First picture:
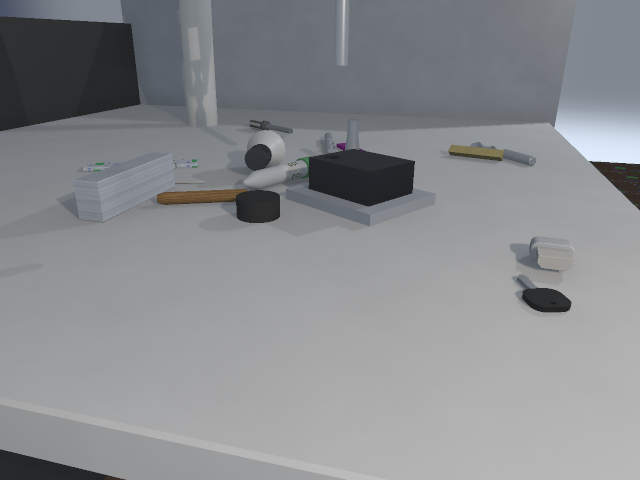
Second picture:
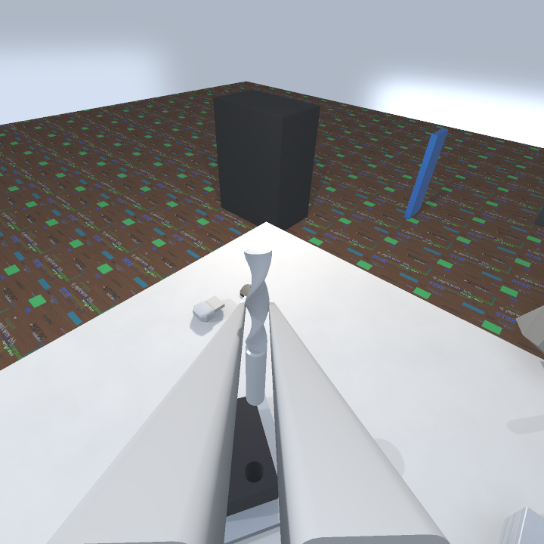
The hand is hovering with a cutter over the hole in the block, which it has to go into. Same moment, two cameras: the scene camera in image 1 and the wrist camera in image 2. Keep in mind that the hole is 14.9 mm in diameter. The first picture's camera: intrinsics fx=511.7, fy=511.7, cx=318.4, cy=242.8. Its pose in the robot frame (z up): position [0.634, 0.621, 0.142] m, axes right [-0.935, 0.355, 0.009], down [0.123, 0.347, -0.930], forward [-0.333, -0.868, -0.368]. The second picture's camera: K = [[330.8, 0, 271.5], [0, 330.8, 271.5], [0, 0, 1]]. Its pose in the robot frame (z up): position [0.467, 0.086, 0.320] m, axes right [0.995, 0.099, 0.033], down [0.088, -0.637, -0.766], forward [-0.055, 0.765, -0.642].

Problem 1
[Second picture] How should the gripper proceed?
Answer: Move the cutter 14.8 mm to the near side. Then push it straight in.
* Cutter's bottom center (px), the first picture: (341, 66)
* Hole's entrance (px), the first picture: (331, 157)
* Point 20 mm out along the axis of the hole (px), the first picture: (331, 135)
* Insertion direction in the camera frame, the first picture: [-0.01, 0.93, 0.37]
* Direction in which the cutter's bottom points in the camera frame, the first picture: [0.00, 0.93, 0.38]
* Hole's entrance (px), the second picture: (254, 471)
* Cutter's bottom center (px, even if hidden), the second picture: (255, 397)
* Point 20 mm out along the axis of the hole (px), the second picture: (254, 461)
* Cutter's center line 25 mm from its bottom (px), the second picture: (255, 375)
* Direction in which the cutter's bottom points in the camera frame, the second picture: [-0.04, 0.77, 0.64]
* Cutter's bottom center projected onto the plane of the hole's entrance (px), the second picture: (255, 451)
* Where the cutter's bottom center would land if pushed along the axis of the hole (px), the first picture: (338, 160)
